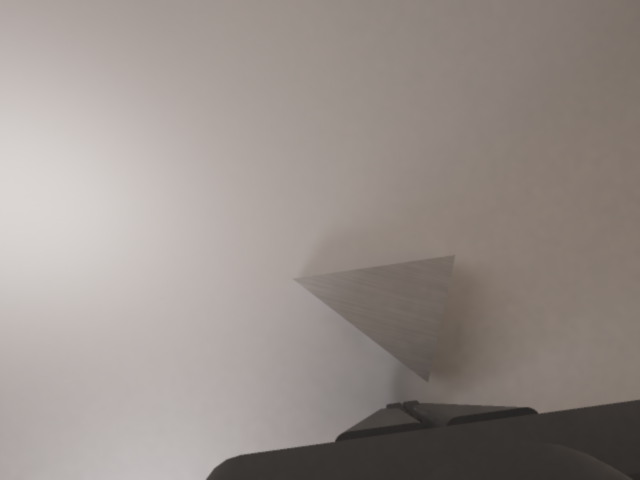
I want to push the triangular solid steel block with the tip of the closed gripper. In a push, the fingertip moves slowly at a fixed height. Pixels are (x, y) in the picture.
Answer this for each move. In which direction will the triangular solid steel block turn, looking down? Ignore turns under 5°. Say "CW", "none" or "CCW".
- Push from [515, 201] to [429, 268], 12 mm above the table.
none
